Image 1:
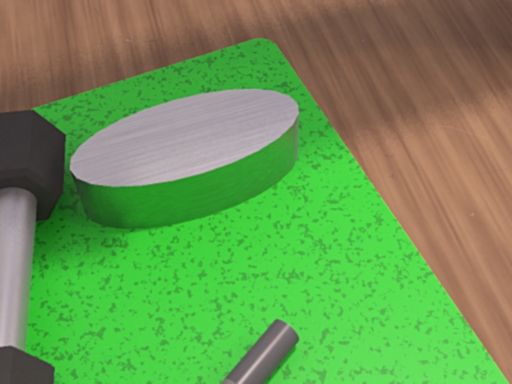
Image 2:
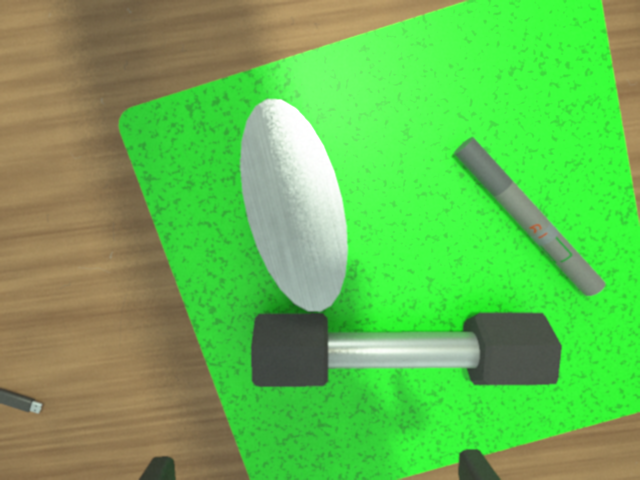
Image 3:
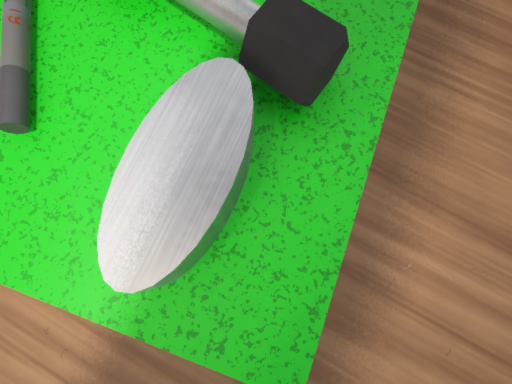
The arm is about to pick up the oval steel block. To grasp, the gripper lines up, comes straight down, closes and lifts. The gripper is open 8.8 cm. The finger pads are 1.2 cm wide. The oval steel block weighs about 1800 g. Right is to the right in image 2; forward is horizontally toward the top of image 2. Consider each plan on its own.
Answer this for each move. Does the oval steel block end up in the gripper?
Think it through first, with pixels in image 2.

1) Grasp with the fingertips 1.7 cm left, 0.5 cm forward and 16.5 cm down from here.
Open fingertips: (227, 294) and (353, 292)
Their height above the table: 1.2 cm
Way in: clear.
The fingers overlap it by 2.7 cm from their tips.
They meet a corner or a slope.
That's too steep for friction to hold.
Answer: No

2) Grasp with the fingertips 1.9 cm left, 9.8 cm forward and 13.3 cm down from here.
Open fingertips: (206, 158) and (357, 156)
Their height above the table: 4.4 cm
Way in: clear.
Between the pads: nothing. They close 0.5 cm short of it.
Answer: No
